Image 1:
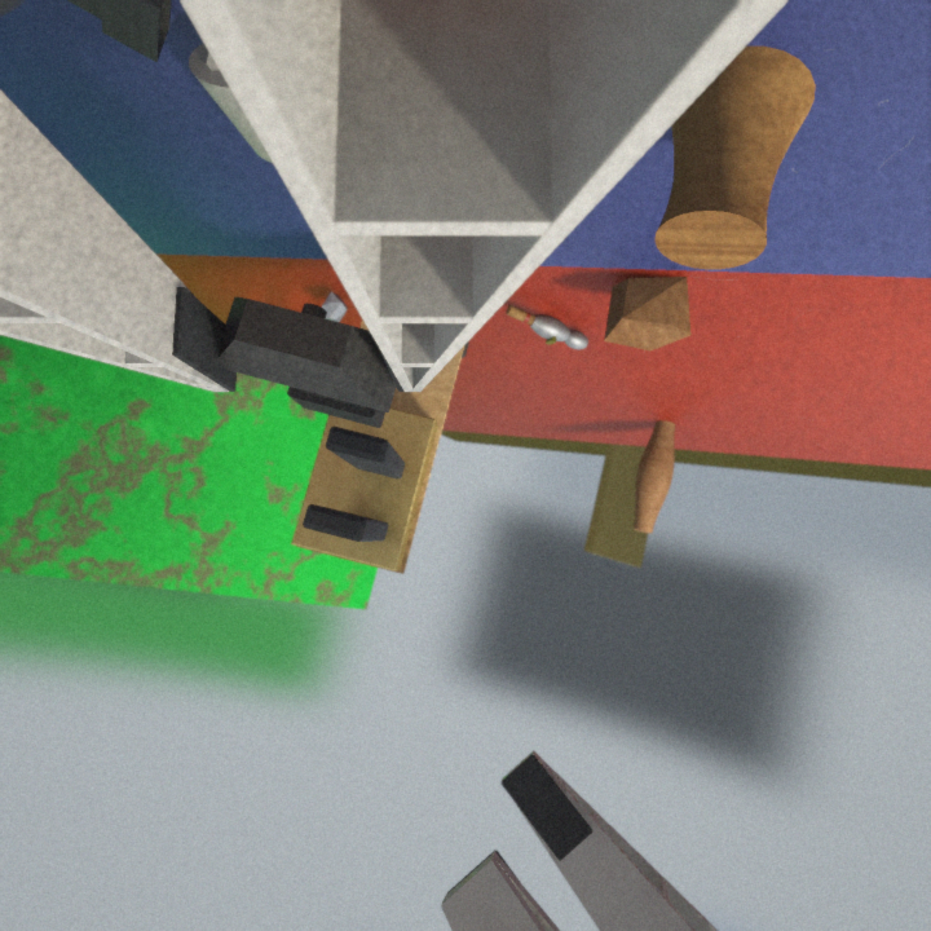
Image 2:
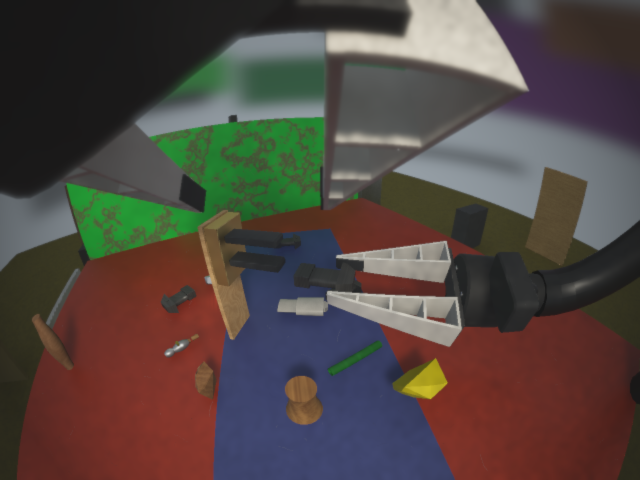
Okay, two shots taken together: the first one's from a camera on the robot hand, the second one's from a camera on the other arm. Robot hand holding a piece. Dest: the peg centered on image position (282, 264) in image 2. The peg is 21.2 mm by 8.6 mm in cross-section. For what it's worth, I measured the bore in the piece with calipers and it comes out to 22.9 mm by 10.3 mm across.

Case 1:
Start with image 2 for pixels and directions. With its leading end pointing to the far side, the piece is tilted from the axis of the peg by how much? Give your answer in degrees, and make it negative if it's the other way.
0
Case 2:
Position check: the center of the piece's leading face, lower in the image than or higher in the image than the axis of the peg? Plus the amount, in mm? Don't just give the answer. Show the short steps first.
Leading end at (297, 274), peg at (282, 264)
Gap along the axis ≈ 14.9 mm
Pushed straight on, it lands at (284, 272)
Its miss has a component of 7.5 px toward the bottom of the picture
Scale that way ≈ 0.94 px/mm
Offset = 7.5 / 0.94 = 8.0 mm
=> 8.0 mm lower
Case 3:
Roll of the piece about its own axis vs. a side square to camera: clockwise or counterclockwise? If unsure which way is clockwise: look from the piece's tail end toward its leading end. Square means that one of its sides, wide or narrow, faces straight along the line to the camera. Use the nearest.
Counterclockwise
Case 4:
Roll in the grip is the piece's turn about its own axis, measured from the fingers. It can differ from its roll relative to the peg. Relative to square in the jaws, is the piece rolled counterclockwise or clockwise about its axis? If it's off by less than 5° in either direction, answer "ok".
Clockwise
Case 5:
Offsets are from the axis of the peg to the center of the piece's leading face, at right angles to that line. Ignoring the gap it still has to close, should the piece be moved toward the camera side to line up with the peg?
Yes
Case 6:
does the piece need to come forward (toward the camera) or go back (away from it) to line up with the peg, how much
forward, 9.6 mm
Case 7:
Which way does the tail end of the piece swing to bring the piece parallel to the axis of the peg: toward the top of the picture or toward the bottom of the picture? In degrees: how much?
0°
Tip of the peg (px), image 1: (355, 443)
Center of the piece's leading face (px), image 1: (347, 397)
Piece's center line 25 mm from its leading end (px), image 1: (329, 376)
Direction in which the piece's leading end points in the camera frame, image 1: [0.00, 0.13, 0.99]
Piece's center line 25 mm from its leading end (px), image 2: (320, 277)
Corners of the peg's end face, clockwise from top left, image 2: (285, 258), (285, 262), (279, 271), (279, 267)
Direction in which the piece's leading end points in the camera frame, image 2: [-0.97, -0.09, 0.21]
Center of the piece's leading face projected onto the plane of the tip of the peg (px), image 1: (355, 408)
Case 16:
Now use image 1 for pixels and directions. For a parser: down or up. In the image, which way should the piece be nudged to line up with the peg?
down
